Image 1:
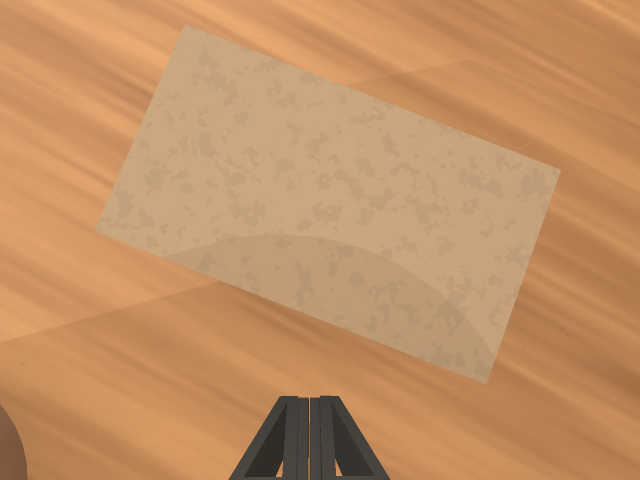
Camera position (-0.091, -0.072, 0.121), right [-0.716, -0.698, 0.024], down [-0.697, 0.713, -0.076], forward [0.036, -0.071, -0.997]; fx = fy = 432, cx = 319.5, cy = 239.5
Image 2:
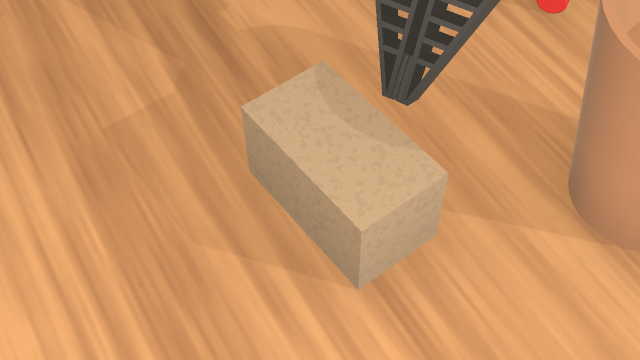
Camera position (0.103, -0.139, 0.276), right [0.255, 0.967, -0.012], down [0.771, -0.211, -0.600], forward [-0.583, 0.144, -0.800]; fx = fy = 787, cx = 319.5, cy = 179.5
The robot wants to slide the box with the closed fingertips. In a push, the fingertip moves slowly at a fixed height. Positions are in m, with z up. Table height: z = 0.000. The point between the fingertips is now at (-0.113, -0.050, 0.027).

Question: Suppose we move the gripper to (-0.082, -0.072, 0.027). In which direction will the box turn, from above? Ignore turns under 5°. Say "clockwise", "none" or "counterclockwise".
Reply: clockwise
